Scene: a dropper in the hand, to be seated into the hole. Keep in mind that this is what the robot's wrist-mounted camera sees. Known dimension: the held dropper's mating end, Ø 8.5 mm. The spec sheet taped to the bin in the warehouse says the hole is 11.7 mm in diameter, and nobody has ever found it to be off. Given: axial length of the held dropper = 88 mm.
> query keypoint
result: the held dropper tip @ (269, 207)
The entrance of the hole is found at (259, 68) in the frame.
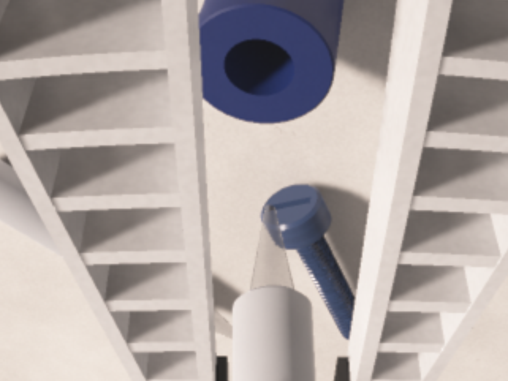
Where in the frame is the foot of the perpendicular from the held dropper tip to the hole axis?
(252, 92)
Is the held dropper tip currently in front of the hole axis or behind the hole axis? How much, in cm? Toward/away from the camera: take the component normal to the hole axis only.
behind, 2.5 cm
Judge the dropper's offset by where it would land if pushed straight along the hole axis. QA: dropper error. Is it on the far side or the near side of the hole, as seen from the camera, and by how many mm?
Far side, 25 mm
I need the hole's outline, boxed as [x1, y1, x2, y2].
[223, 38, 294, 95]
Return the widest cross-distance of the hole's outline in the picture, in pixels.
71 px
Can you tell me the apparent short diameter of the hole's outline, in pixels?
56 px
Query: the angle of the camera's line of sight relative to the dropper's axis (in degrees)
51°
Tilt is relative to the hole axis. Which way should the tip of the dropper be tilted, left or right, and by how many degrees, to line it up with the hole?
Right, 9 degrees
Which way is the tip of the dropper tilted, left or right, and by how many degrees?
Left, 9 degrees
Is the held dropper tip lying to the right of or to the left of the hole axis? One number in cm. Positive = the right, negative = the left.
0.7
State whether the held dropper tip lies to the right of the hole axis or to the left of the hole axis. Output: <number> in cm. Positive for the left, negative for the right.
-0.7
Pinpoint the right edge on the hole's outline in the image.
(294, 75)
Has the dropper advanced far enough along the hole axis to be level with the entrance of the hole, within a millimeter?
no
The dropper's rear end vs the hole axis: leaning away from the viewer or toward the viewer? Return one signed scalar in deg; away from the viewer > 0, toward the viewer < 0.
5
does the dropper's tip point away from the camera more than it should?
no
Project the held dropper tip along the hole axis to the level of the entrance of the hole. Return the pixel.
(274, 181)
